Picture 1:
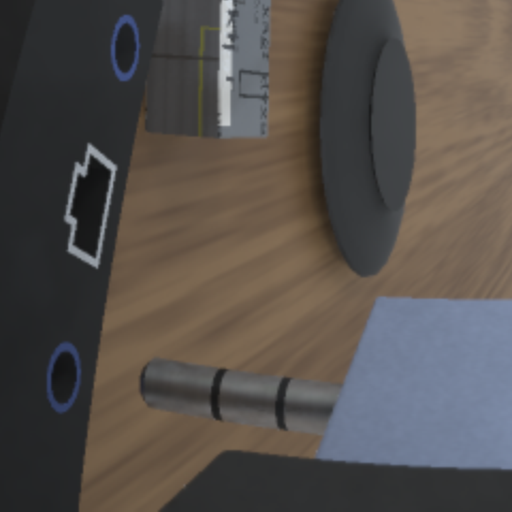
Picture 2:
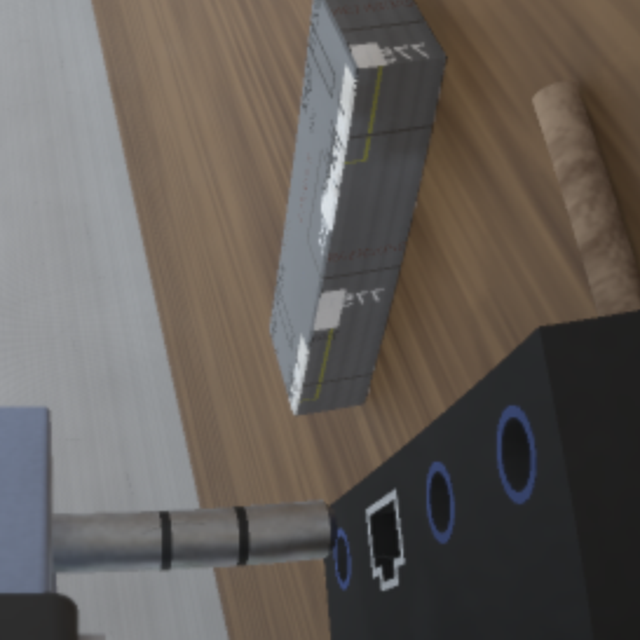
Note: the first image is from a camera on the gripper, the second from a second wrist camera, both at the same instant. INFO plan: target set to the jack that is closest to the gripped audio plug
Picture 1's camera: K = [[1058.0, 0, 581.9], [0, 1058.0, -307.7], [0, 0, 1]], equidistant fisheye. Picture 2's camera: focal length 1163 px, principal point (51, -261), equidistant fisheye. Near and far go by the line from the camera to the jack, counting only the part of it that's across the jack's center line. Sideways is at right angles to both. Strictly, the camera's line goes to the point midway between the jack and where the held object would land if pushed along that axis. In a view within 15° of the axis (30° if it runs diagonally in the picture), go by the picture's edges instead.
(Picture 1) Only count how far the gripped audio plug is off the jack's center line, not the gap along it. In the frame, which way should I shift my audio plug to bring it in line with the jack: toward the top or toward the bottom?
bottom
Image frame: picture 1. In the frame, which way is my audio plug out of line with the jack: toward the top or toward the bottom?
top
